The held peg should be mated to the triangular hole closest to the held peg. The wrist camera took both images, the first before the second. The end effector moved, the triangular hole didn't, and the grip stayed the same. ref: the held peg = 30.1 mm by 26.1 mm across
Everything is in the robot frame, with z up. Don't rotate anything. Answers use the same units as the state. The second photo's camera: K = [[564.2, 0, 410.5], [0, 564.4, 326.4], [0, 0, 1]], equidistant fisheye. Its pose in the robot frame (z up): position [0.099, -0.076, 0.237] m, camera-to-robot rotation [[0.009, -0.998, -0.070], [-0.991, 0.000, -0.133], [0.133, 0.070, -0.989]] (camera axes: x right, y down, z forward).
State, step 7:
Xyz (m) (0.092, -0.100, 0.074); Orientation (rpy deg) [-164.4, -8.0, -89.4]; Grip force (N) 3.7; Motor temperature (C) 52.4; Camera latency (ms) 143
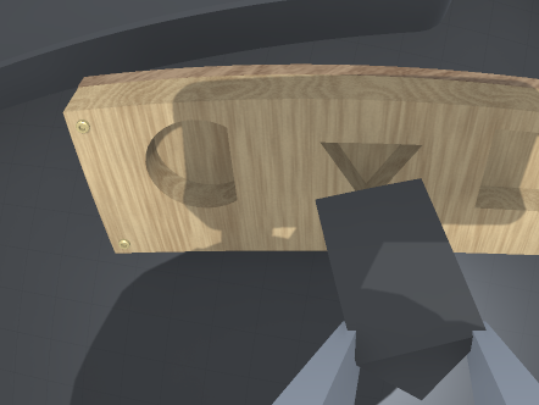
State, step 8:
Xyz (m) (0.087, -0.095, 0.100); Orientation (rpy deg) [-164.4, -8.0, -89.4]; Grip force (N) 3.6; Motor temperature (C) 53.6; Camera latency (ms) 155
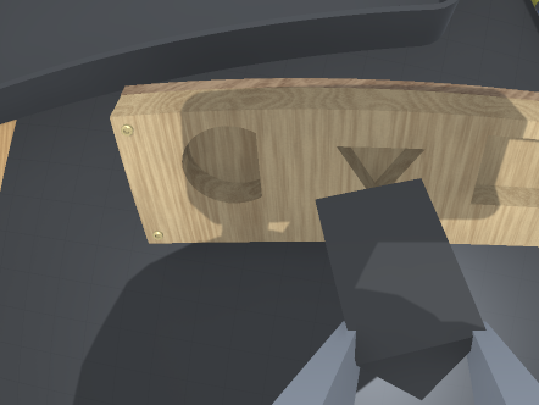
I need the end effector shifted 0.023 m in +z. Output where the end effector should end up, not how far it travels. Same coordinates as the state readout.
(0.087, -0.095, 0.123)
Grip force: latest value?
3.6 N
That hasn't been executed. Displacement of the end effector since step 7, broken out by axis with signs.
(-0.005, 0.005, 0.026)
